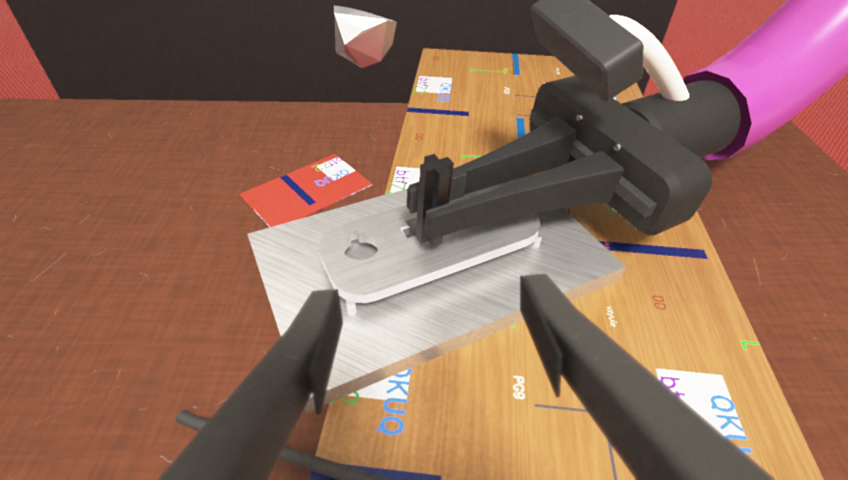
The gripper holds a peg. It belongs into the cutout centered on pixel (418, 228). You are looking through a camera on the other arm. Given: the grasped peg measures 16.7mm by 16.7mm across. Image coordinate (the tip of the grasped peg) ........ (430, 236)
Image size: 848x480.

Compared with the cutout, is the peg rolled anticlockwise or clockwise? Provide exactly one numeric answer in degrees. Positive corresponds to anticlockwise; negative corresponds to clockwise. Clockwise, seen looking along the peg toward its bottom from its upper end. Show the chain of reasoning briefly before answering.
Across its bottom, its midline runs from (418, 240) to (442, 231)
Matched to the cutout, that would run from (418, 240) to (442, 232)
So it's rolled about 2° anticlockwise
So: +2

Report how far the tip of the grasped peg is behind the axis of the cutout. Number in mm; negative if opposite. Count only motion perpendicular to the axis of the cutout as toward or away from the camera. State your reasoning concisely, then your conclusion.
Bottom at (430, 236), cutout at (418, 228)
Gap along the axis ≈ 7.4 mm
Pushed straight in, it lands at (430, 245)
Its miss has a component of 16.3 px toward the viewer
Scale that way ≈ 1.12 px/mm
Offset = 16.3 / 1.12 = 14.6 mm
So: -14.6

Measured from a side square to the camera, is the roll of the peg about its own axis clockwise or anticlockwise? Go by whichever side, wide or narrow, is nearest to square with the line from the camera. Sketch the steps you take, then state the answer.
Across its bottom, its midline runs from (418, 240) to (442, 231)
Square to the camera, that would run from (416, 235) to (444, 237)
So it's rolled about 32° anticlockwise
So: Anticlockwise
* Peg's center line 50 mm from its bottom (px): (436, 169)
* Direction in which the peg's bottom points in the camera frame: [-0.05, 0.69, 0.73]
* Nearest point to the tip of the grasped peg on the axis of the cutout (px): (418, 219)
